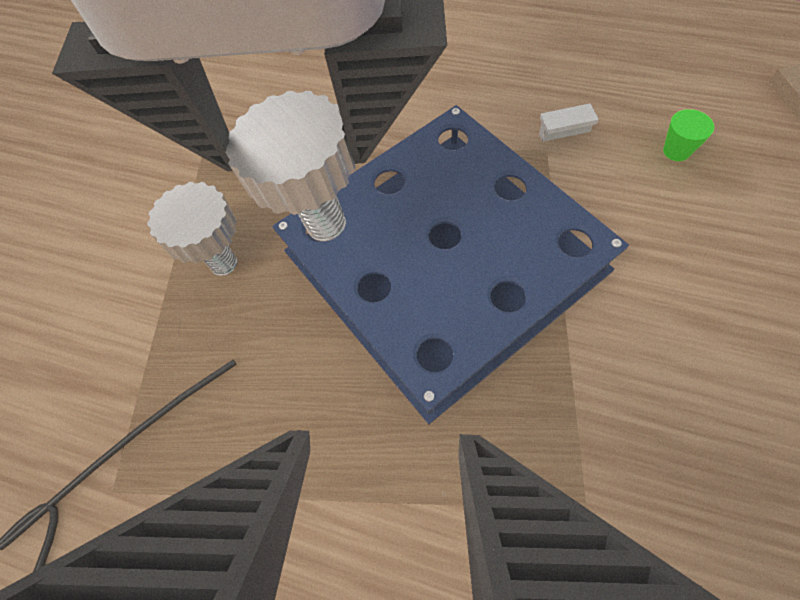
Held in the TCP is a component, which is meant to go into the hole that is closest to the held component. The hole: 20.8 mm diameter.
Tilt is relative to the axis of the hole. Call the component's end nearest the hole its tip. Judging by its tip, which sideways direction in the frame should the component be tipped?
Left
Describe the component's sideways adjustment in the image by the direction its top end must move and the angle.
Right, 4°
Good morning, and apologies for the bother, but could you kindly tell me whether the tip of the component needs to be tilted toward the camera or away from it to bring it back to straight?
Away
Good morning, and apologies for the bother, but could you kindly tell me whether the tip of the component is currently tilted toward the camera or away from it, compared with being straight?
Toward
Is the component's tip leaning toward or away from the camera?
It's leaning toward the camera.
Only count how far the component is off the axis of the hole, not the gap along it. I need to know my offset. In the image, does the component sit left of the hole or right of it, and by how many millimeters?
Left of it, 15.3 mm
